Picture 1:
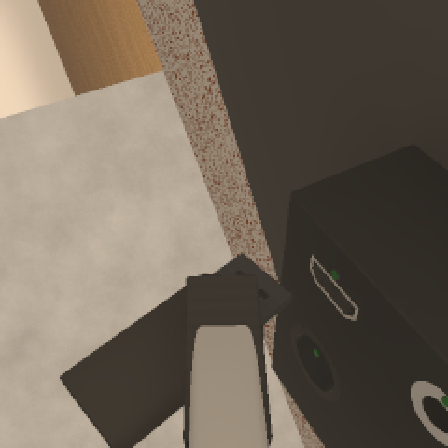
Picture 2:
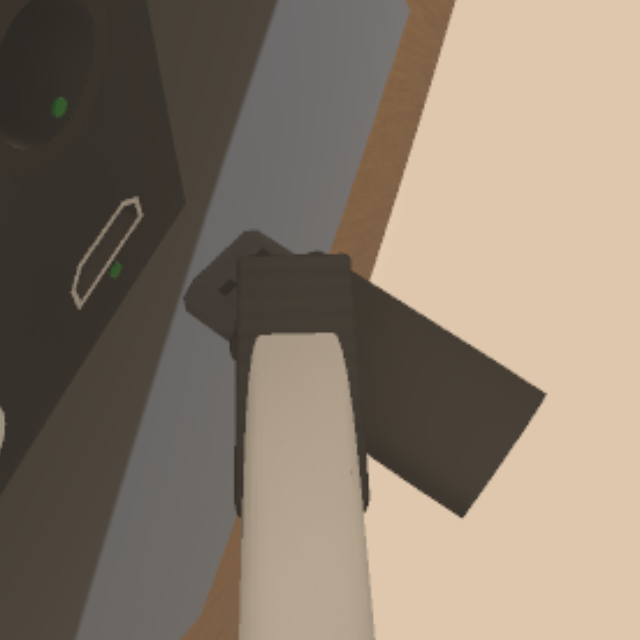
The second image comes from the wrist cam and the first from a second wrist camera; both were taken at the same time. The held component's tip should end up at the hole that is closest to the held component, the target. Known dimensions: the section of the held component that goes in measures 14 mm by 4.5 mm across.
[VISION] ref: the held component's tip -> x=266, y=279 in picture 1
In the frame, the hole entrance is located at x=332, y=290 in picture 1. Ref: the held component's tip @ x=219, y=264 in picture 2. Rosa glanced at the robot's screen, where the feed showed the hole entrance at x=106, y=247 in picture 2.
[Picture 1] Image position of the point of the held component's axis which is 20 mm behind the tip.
x=190, y=337
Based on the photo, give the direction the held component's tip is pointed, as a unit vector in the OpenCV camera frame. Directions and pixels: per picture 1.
[0.75, -0.53, 0.39]
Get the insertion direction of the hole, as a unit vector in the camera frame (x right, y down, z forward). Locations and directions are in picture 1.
[0.89, -0.37, 0.26]
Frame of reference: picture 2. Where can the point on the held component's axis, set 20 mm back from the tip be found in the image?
x=346, y=349
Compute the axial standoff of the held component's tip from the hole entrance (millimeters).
12.4 mm
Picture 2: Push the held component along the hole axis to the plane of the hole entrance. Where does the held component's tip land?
x=136, y=232
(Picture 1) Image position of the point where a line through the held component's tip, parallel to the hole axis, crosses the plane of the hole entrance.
x=318, y=256
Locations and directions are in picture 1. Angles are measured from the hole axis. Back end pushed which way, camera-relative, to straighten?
Away from the camera.
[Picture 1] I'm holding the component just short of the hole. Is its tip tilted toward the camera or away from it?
Away from the camera.
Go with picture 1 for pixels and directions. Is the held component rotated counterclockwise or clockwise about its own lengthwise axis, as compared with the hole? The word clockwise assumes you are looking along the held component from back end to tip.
Clockwise
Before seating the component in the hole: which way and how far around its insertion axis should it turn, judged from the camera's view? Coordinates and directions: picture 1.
counterclockwise 3°
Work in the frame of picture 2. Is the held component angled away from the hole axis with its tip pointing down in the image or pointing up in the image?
Up
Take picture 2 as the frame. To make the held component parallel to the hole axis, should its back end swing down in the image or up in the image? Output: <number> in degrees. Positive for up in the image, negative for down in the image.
12
